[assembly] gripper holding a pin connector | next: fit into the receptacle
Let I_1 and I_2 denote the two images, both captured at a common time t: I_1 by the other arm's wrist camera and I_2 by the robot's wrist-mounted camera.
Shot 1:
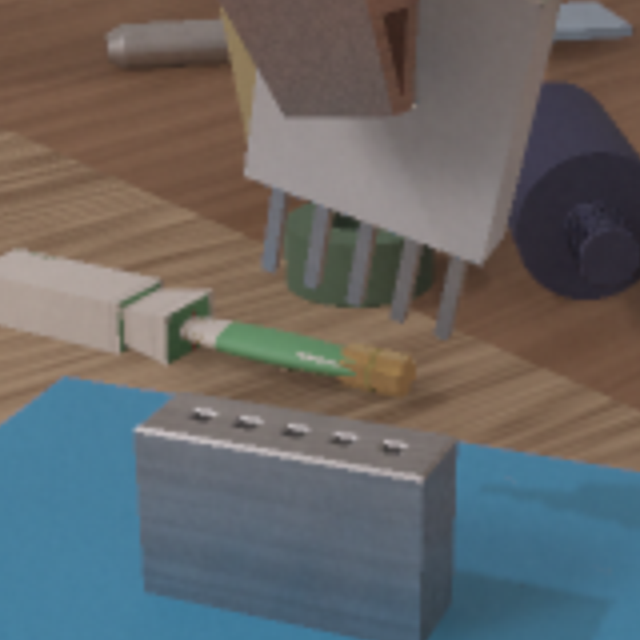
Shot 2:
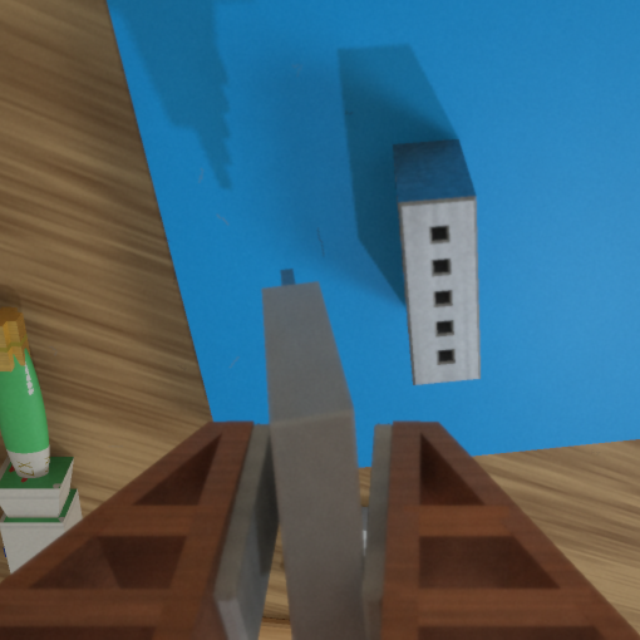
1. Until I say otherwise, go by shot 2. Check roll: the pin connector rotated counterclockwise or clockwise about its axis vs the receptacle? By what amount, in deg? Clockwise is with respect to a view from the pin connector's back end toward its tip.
clockwise, 3 degrees
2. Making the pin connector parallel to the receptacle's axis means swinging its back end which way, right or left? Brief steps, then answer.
Tip at (294, 349)
30 mm back along its center line: (315, 495)
If it were straight, that would be at (266, 564)
The difference has a component of 52.8 px right
At about 11.29 px/mm, that's 52.8 / 11.29 = 4.7 mm
Its back end leans asin(4.7 / 30) = 9° that way, so its tip points left
Final answer: left
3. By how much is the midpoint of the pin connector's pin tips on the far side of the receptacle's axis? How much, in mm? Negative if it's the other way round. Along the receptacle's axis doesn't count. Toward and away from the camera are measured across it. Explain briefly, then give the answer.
Shot 2: tip at (294, 349), receptacle at (442, 298)
Shot 1: tip at (355, 300), receptacle at (293, 431)
Let g be the gap along the axis, d the offset away from shot 2's camera, and s the offset to the right in shot 2
s ≈ -19.7 mm
In shot 2 it looks 3.2 mm out along the axis: 0.59 g + 0.8 d + 0.14 s = 3.2
In shot 1 it looks 13.6 mm out along the axis: 0.9 g + 0.2 d - 0.38 s = 13.6
Solving: g = 6.1 mm, d = 2.9 mm
Final answer: 2.9
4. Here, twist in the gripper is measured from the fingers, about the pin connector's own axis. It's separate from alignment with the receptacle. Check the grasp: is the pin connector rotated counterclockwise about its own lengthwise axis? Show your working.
Across its tip, its midline runs from (288, 350) to (300, 348)
Square in the fingers, that would run from (287, 350) to (300, 349)
So it's rolled about 2° counterclockwise
Final answer: yes
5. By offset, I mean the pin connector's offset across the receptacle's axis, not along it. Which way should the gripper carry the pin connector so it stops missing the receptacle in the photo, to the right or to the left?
It should carry it to the right.
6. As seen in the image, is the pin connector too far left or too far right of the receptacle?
Too far left
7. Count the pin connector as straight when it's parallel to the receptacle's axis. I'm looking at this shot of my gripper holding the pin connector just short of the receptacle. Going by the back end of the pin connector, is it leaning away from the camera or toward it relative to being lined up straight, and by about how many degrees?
Toward the camera, 14°
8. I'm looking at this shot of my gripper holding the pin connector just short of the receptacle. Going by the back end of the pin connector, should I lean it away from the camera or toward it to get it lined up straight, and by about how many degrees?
Away from the camera, 14°
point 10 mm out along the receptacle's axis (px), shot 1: (292, 336)
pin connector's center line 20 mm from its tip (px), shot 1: (385, 134)
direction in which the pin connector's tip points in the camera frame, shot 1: [-0.10, 0.73, 0.68]
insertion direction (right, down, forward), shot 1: [0.03, 0.88, 0.48]
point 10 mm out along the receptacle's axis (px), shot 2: (450, 346)
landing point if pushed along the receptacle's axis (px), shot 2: (297, 320)
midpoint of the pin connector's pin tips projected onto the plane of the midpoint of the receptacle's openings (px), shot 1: (355, 355)
